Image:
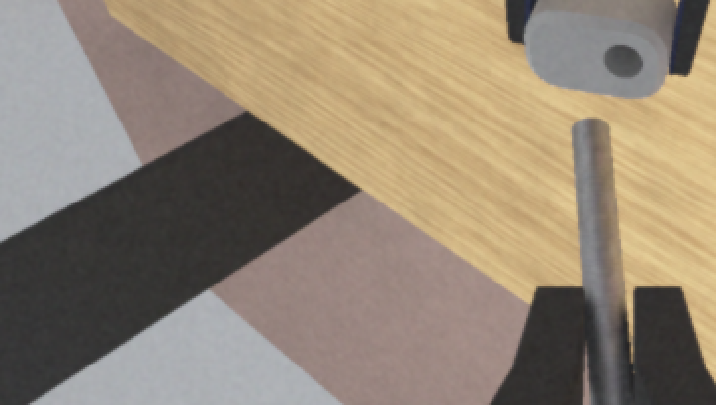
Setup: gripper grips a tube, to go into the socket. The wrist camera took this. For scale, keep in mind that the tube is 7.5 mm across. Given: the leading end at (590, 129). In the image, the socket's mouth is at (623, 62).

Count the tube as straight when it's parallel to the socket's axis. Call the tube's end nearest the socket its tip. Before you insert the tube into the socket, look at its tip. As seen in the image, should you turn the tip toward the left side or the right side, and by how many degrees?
The right side, 18.9 degrees
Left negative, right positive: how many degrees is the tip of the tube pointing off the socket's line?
-18.9°
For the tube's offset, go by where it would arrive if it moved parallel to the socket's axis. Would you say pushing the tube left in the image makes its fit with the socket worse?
Yes
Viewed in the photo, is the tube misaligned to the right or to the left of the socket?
Left
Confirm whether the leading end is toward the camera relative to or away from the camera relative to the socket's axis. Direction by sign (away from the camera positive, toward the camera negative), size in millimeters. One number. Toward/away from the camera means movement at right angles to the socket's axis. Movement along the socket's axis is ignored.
+1
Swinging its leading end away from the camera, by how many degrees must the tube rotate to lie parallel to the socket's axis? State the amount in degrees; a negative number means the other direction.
+6.5
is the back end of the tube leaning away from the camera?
yes
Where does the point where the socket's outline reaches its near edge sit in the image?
(628, 46)
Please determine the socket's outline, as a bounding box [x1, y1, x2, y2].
[603, 45, 642, 78]
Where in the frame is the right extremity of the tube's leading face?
(609, 131)
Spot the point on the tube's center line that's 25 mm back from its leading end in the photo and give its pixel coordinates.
(599, 243)
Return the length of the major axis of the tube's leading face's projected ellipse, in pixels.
39 px
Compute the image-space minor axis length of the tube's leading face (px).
24 px
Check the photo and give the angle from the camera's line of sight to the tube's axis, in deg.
52.8°
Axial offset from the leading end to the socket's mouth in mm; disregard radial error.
21 mm
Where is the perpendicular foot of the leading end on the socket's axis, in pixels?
(600, 130)
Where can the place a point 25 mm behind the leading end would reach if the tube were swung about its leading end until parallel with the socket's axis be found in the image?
(557, 225)
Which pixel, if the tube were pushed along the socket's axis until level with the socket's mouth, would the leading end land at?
(613, 62)
